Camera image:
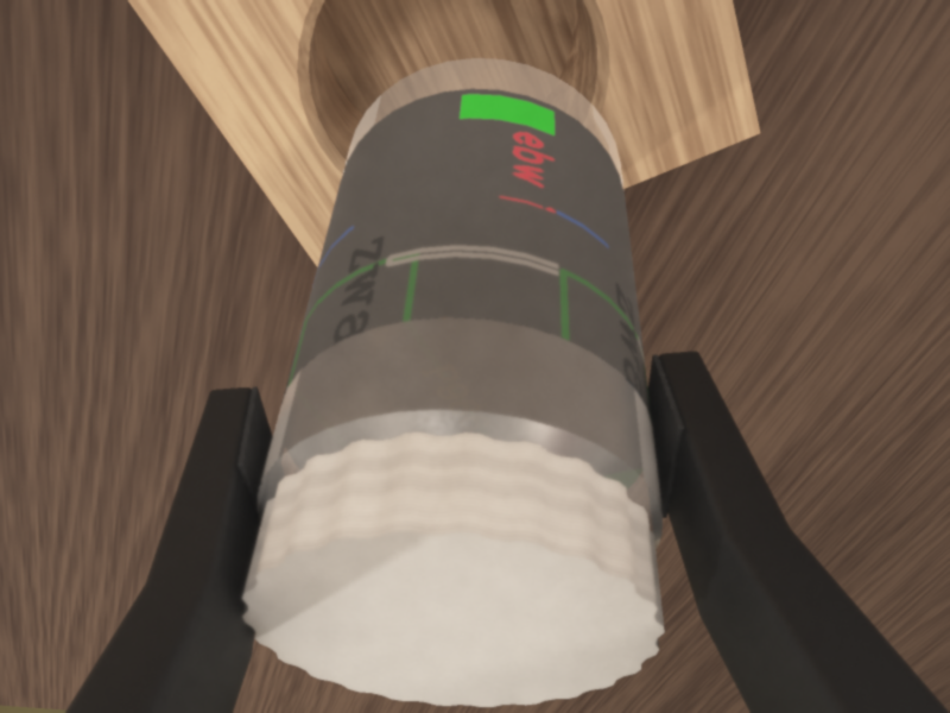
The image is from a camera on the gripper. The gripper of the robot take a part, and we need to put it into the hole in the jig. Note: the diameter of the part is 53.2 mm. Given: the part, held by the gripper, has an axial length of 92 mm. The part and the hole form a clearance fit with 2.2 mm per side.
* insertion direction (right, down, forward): [-0.07, -0.66, 0.75]
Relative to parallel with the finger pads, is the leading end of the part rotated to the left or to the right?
right
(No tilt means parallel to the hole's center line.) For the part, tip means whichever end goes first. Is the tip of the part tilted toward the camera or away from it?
toward
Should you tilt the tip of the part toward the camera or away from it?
away
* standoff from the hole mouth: 13.6 mm
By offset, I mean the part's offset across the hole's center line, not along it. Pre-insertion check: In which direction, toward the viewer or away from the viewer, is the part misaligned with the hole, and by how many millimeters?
Away from the viewer, 14.2 mm
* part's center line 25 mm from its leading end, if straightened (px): (495, 251)
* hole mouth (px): (455, 84)
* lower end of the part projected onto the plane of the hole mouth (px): (478, 147)
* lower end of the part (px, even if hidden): (483, 179)
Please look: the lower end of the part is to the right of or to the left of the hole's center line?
right
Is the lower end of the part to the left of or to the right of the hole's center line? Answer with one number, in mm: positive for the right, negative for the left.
+2.8
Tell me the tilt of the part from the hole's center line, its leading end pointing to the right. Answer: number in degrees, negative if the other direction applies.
+8
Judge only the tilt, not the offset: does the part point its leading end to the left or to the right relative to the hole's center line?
right
